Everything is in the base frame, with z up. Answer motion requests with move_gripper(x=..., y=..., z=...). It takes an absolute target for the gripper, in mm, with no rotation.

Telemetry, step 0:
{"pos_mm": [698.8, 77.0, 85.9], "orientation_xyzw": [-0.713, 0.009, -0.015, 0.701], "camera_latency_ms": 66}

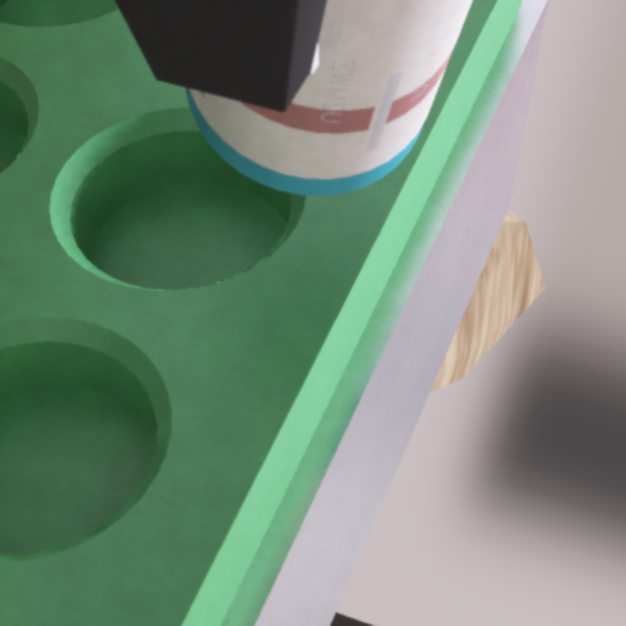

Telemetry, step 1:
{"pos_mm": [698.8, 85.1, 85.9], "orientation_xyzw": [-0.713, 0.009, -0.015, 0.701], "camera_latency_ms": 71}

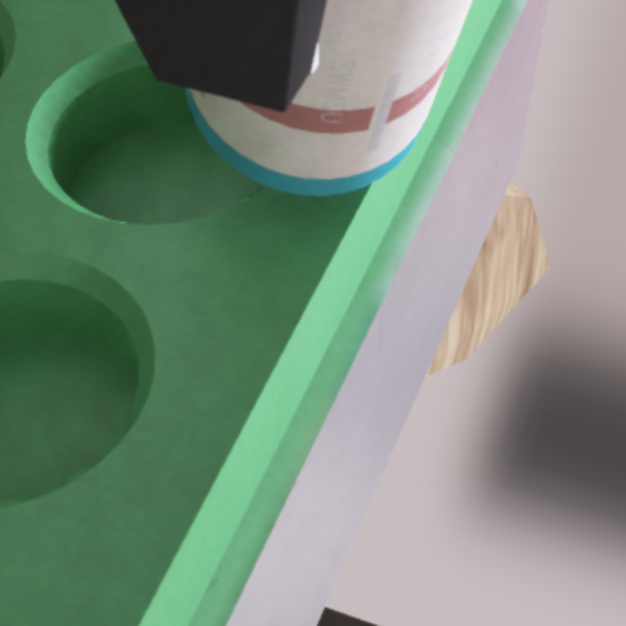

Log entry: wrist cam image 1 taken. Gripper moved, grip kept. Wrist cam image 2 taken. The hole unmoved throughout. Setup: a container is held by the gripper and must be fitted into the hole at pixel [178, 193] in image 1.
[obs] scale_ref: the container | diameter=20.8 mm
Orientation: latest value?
[-0.713, 0.009, -0.015, 0.701]

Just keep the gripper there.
move_gripper(x=698.8, y=85.1, z=85.9)
